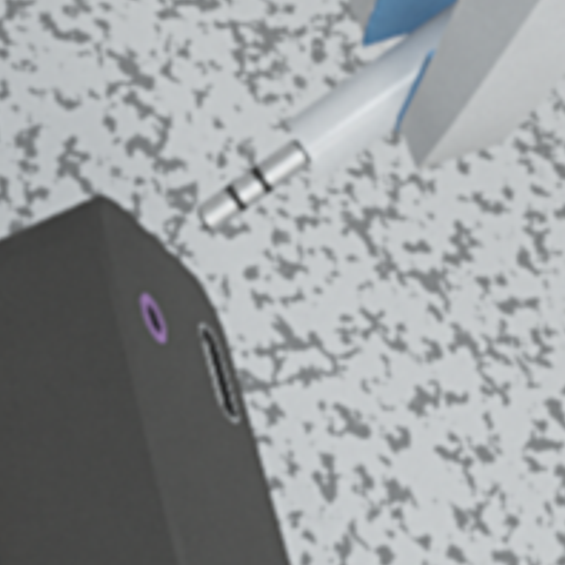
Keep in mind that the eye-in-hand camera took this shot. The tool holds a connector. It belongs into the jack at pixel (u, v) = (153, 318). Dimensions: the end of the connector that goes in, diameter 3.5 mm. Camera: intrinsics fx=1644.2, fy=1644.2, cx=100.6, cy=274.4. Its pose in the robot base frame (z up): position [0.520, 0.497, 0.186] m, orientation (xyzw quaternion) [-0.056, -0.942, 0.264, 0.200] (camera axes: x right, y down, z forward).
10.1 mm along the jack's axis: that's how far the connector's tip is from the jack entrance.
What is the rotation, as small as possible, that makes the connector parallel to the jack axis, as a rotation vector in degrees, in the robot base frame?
[-10, 1, -10]

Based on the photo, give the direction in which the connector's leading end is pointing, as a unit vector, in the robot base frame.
[0.68, 0.25, -0.69]

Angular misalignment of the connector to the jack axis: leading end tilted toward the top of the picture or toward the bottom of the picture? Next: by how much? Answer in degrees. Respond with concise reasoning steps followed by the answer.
Leading end at [202, 221]
20 mm back along its center line: [349, 118]
If it were straight, that would be at [366, 150]
The difference has a component of 37.4 px toward the top of the picture
At about 9.08 px/mm, that's 37.4 / 9.08 = 4.1 mm
Its back end leans asin(4.1 / 20) = 12° that way, so its leading end points toward the bottom of the picture
=> Down, 12°

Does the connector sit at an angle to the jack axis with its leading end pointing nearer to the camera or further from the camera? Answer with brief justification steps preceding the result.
If it were straight, the connector would be seen about 77° from end-on
It's seen about 85° from end-on
Its back end leans 85 - 77 = 8° further from the camera, so its leading end points nearer to the camera
=> Nearer

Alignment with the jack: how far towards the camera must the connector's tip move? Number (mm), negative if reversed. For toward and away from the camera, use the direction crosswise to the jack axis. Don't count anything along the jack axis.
-1.4

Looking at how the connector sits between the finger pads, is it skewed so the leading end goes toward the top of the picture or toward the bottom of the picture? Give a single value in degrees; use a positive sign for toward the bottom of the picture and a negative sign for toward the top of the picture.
14
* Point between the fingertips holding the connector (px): [419, 72]
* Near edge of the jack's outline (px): [149, 320]
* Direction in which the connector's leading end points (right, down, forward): [-0.81, 0.57, 0.15]
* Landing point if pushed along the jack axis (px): [123, 255]
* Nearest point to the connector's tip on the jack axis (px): [232, 285]
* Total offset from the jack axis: 8.1 mm
